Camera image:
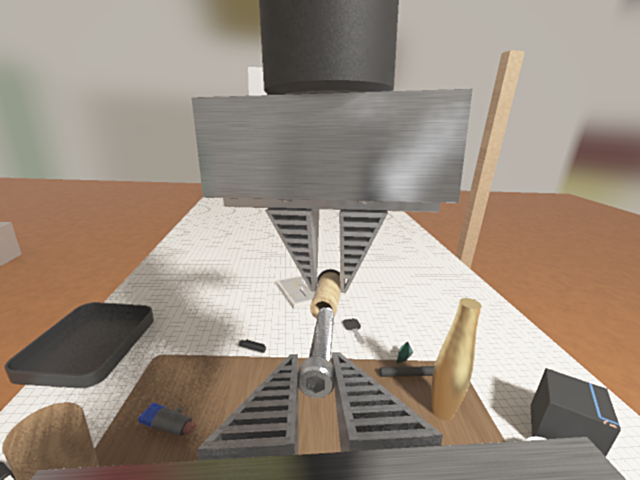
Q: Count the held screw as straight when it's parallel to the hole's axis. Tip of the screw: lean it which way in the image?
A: Right

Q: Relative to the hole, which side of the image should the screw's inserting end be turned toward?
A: Right

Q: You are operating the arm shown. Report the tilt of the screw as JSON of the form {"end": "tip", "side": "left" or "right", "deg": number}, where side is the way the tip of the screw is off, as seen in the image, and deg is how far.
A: {"end": "tip", "side": "left", "deg": 3}

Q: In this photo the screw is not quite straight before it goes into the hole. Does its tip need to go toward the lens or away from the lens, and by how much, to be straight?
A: Toward the lens, 3°

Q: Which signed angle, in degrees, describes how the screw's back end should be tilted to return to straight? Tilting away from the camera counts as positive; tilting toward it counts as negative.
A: +3°

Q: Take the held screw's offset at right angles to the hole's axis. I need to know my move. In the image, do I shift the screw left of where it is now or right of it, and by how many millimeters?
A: Left of it, 2 mm

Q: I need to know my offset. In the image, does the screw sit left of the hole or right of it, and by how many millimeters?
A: Right of it, 2 mm
